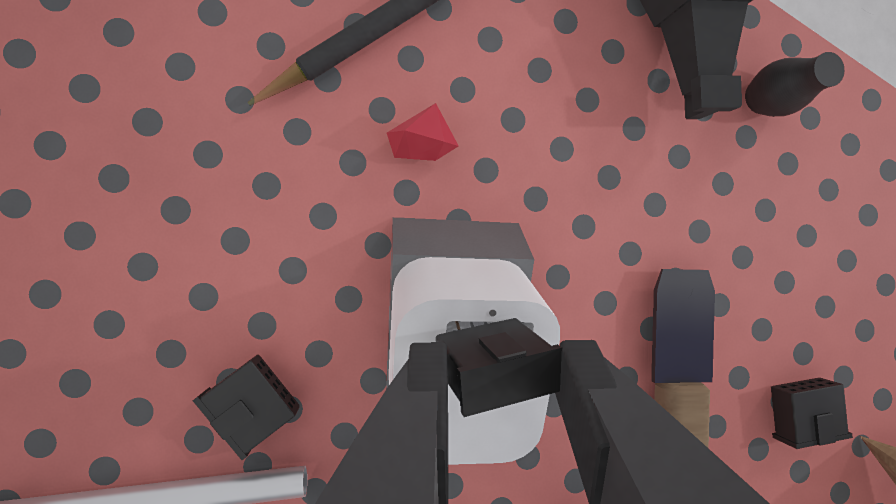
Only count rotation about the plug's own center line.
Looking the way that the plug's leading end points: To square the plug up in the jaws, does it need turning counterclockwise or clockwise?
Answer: Clockwise

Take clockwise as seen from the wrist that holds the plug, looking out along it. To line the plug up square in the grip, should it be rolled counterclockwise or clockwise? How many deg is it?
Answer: Clockwise, 4°

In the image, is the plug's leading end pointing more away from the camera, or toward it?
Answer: Away

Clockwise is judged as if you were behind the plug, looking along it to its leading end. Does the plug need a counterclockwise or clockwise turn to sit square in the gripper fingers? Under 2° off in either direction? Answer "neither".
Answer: Clockwise
